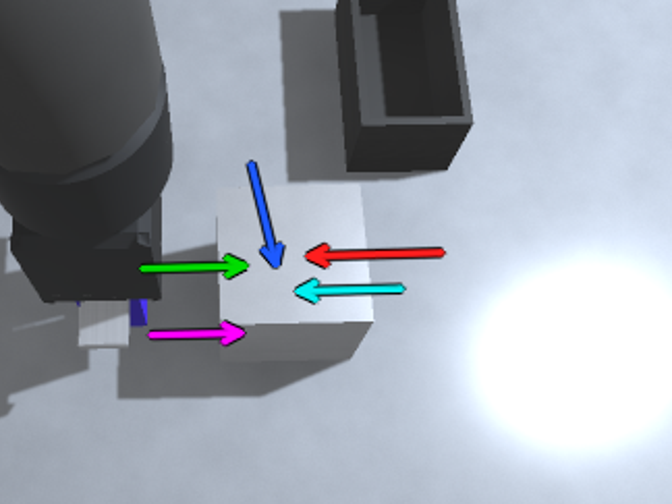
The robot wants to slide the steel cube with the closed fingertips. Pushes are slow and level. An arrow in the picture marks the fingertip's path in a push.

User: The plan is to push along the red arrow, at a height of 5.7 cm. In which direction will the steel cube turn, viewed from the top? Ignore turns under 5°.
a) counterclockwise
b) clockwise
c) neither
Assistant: c

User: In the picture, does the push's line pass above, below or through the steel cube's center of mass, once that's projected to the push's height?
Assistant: Through it

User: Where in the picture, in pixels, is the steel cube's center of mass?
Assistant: (286, 277)

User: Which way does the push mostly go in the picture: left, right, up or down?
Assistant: left

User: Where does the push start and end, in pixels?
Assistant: From (441, 252) to (309, 256)
